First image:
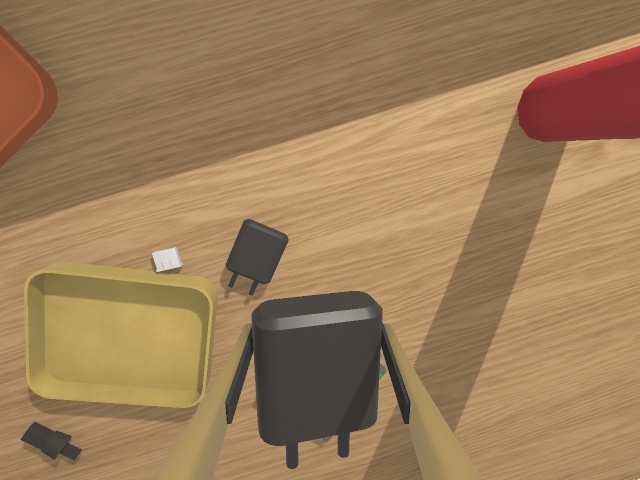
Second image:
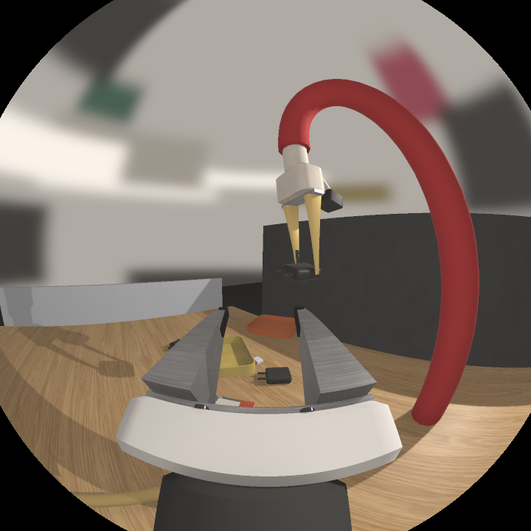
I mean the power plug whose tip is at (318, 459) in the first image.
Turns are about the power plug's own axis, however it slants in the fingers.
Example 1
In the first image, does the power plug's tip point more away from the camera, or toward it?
Away
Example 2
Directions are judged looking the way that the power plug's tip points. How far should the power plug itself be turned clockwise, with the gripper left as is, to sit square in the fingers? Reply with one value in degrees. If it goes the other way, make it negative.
14
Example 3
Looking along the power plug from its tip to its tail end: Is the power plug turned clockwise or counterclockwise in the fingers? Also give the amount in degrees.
14° clockwise
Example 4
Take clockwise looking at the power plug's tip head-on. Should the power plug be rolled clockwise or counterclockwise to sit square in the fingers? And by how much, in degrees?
14° counterclockwise
